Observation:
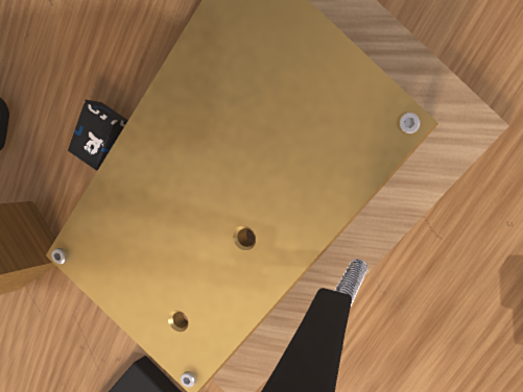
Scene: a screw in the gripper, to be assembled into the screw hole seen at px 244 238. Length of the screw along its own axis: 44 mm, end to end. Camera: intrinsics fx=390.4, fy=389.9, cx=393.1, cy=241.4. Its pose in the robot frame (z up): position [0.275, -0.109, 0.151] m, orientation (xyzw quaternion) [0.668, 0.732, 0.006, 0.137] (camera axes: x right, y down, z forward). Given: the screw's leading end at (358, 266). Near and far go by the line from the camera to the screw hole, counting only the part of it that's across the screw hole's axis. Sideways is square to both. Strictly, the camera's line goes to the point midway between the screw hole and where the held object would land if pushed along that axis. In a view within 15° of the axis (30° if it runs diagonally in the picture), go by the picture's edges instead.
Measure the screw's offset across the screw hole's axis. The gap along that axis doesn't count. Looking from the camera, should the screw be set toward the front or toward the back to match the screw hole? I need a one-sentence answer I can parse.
It should be set toward the back.
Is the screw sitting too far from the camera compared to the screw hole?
No
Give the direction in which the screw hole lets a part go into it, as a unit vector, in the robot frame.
[0.00, 0.00, -1.00]
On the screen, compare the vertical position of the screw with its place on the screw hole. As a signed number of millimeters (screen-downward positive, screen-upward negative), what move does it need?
-25.1 mm
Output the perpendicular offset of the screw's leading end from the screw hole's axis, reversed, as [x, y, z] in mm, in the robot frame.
[-3.9, -41.5, 0.0]
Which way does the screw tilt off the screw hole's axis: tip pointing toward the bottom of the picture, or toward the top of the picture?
Up
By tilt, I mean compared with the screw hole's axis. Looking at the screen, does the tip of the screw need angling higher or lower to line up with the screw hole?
Lower
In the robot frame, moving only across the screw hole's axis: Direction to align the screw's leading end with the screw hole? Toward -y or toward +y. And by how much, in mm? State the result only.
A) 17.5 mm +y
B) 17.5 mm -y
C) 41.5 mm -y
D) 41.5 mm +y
C
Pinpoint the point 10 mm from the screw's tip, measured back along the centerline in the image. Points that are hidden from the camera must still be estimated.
(351, 281)
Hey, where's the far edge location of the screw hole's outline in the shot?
(237, 242)
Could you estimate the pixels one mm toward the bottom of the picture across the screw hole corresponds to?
3.0
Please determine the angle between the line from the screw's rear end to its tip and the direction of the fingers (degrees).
10°
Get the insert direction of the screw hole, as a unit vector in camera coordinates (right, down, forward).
[0.19, -0.19, 0.96]
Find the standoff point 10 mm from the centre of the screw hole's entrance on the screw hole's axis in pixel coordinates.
(226, 244)
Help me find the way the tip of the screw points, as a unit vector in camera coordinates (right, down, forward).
[0.13, -0.36, 0.93]
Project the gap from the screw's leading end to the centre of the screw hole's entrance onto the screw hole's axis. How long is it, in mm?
3.7 mm
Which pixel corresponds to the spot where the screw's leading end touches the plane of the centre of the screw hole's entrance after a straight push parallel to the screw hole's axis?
(361, 263)
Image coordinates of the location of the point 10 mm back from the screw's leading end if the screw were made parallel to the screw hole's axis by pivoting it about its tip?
(349, 275)
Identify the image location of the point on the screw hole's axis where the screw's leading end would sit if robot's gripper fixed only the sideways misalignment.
(238, 240)
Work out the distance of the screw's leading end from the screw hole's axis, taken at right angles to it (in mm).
41.7 mm
